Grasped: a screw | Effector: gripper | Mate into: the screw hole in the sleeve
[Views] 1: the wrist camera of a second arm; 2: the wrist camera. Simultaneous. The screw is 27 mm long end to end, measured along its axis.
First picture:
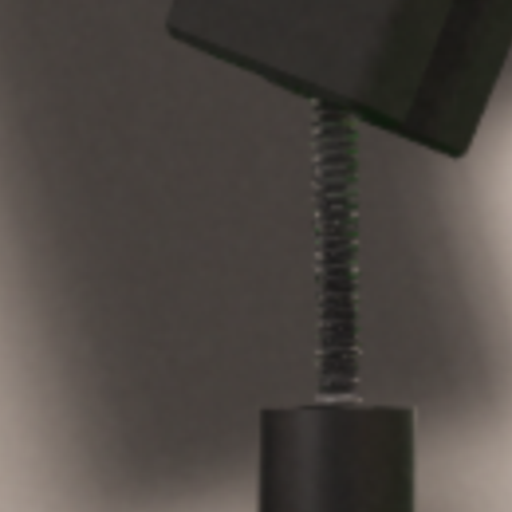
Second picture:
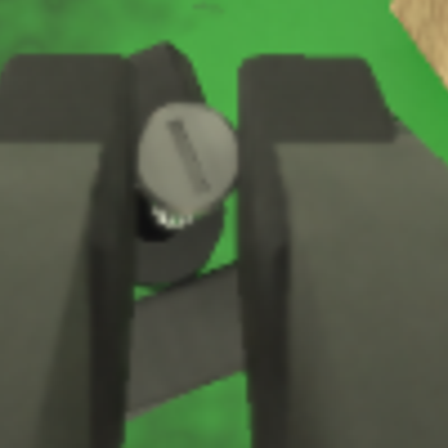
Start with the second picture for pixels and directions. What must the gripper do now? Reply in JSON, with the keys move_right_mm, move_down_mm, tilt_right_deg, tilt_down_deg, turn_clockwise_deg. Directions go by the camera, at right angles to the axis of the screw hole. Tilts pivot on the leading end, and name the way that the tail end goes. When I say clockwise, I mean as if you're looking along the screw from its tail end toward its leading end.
{"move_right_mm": -1.4, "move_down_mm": 0.4, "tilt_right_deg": -2, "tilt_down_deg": 1, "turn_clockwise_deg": 0}
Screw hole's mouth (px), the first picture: (336, 406)
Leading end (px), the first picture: (338, 402)
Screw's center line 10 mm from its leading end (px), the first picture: (336, 233)
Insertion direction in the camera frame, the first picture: [0.00, 1.00, 0.07]
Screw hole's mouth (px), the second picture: (154, 211)
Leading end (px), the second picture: (175, 205)
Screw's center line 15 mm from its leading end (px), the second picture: (181, 181)
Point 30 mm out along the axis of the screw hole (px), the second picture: (145, 171)
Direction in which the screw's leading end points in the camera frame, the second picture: [-0.04, 0.24, 0.97]
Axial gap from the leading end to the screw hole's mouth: 0 mm
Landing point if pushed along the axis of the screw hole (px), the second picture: (175, 205)
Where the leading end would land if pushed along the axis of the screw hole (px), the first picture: (338, 406)

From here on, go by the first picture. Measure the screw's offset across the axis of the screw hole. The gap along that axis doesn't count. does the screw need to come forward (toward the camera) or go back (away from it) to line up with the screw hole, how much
forward, 1 mm

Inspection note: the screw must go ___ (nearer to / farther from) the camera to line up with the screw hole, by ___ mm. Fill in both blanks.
Nearer to, 1 mm
